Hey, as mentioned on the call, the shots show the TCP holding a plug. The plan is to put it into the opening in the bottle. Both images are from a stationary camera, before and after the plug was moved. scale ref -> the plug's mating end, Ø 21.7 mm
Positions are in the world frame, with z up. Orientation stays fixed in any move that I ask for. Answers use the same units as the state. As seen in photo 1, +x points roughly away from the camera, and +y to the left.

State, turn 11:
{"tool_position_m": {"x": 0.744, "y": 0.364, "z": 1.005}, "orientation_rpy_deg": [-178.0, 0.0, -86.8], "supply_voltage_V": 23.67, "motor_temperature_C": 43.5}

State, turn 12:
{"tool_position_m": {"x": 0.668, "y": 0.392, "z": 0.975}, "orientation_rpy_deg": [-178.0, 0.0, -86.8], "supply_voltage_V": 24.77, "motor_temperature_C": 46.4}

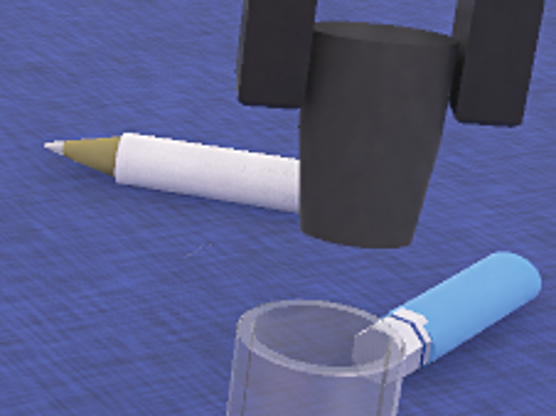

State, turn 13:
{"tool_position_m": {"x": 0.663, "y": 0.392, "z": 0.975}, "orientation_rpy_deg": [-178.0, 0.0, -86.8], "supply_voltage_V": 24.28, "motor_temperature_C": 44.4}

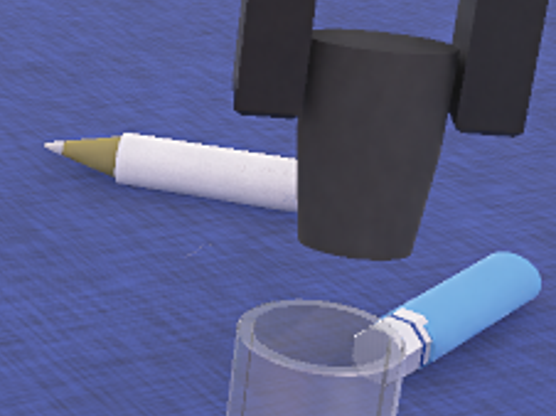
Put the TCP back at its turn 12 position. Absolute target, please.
{"x": 0.668, "y": 0.392, "z": 0.975}

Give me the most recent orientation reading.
[-178.0, 0.0, -86.8]

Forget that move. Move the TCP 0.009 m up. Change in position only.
{"x": 0.000, "y": 0.000, "z": 0.009}
